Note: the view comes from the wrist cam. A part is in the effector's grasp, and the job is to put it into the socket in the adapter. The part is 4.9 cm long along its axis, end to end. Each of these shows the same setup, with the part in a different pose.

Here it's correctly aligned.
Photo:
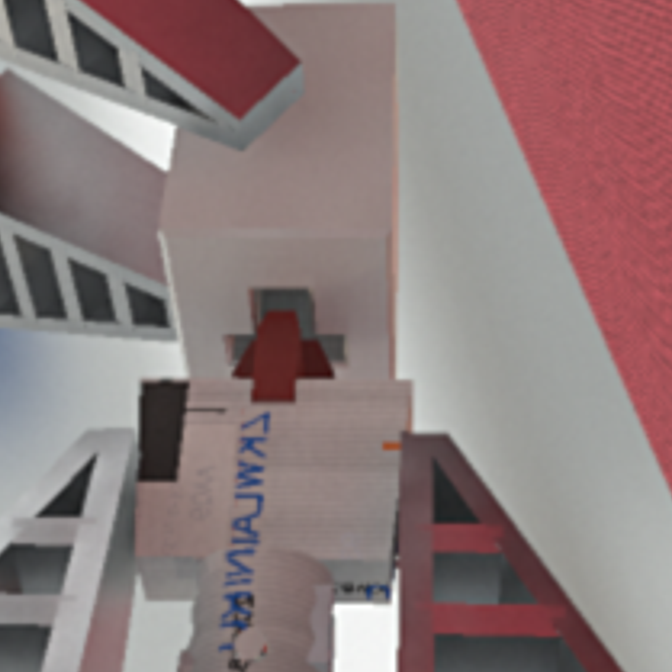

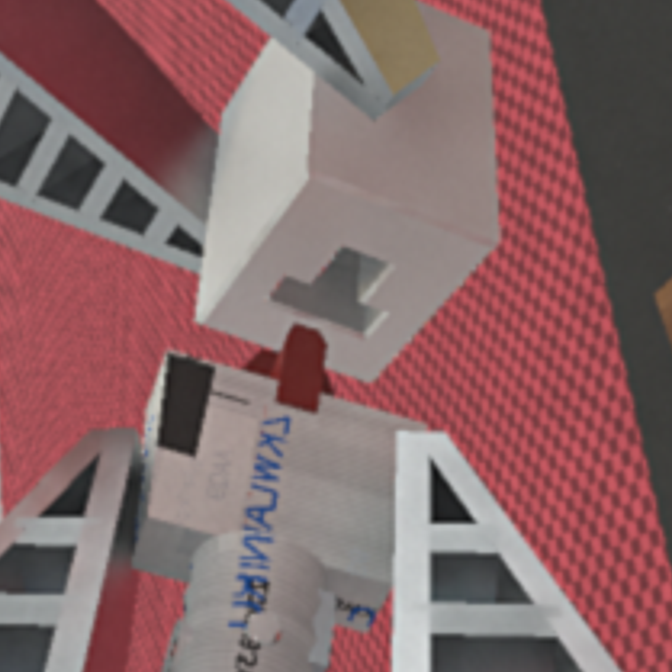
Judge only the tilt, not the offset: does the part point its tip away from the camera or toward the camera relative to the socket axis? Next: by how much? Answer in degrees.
7° away
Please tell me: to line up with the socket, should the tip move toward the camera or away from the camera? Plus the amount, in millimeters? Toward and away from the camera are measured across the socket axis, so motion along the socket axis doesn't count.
2.1 mm away
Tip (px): (297, 348)
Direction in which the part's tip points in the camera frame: [0.12, -0.62, 0.78]

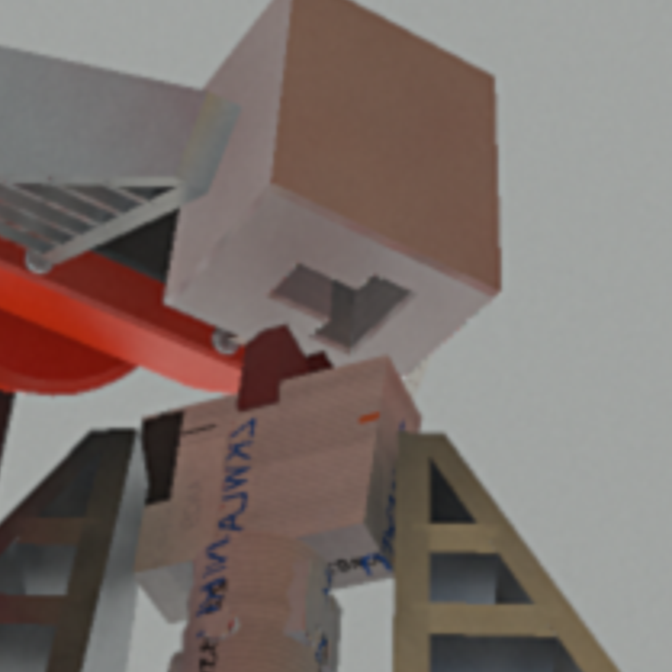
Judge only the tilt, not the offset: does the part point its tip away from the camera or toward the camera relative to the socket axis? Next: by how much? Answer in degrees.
7° away
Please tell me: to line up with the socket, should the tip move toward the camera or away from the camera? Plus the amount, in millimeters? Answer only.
0.6 mm toward
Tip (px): (288, 349)
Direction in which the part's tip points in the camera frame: [0.08, -0.61, 0.79]
